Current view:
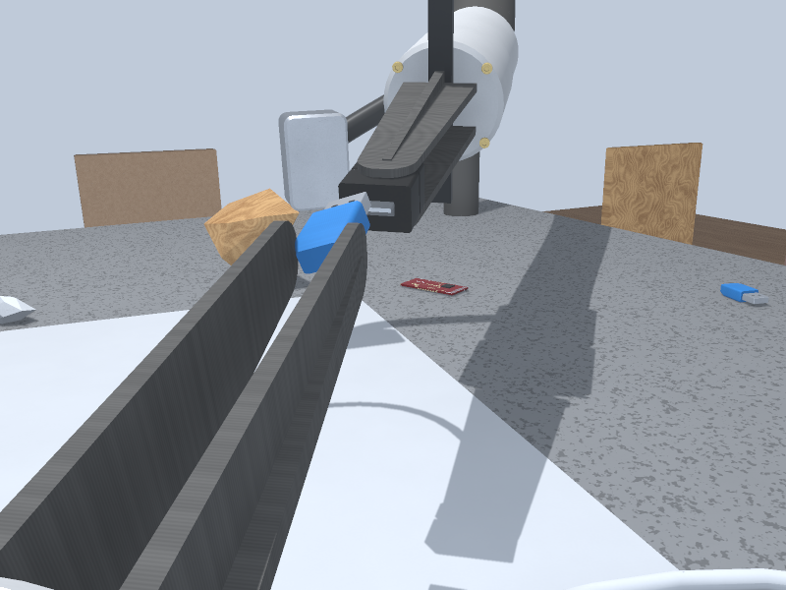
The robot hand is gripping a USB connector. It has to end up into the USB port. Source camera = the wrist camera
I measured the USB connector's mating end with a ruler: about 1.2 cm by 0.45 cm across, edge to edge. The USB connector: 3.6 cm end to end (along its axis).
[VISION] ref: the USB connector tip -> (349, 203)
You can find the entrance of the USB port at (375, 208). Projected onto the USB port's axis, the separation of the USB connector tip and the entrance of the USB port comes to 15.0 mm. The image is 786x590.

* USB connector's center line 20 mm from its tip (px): (334, 232)
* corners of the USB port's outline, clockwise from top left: (355, 200), (394, 202), (394, 216), (356, 214)
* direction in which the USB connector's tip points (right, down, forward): [0.14, -0.50, 0.86]
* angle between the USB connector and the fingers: 0.0°
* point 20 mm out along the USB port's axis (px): (358, 234)
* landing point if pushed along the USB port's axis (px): (363, 185)
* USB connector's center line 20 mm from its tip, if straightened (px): (329, 231)

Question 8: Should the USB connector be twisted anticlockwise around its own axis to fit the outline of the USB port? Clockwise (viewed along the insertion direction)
no

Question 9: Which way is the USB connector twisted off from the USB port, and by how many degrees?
Counterclockwise, 17.4°

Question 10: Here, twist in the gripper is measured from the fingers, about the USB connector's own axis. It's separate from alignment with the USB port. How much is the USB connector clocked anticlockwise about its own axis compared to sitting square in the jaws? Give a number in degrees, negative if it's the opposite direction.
17.4

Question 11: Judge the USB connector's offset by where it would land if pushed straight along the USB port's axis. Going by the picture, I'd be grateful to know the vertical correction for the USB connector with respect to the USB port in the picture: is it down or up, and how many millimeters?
Down, 7 mm

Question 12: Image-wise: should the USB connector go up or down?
Down

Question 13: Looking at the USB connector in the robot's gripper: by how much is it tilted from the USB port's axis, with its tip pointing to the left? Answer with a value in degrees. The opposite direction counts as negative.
4.0

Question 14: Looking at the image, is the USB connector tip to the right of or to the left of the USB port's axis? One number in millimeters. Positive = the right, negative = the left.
-4

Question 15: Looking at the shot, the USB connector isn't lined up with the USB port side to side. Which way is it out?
Left
